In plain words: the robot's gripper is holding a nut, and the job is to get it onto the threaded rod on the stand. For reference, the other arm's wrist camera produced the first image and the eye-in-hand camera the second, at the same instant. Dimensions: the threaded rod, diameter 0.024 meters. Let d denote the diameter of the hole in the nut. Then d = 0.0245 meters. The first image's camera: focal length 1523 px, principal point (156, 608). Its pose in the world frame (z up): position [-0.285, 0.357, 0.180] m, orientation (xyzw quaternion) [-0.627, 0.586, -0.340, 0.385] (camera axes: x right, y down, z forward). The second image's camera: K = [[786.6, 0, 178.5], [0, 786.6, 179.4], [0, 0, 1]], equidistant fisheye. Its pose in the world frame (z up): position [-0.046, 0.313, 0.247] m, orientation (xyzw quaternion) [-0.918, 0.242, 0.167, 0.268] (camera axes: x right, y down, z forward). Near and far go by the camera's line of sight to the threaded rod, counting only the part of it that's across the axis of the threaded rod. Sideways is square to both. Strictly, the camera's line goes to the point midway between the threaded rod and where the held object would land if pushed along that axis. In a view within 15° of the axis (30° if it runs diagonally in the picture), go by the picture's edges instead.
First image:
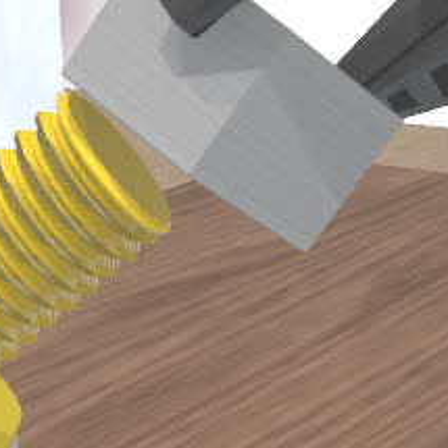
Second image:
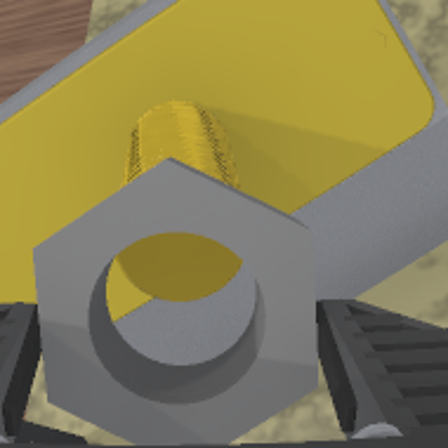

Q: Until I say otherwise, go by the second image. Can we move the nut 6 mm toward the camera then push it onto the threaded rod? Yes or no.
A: No. Tilt the nut's tail end 17° away from the camera, pivoting on its leading end. Then make that move, and push it straight on.
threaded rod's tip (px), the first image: (120, 158)
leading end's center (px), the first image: (183, 156)
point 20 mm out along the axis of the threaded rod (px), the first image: (235, 61)
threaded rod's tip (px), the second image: (180, 243)
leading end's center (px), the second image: (180, 293)
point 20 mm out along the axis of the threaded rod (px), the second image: (181, 298)
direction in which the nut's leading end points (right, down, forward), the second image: [0.03, -0.04, 1.00]
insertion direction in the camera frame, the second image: [-0.01, -0.32, 0.95]
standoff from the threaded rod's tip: 7 mm
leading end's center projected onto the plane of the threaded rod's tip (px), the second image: (180, 273)
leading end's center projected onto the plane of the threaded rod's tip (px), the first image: (140, 191)
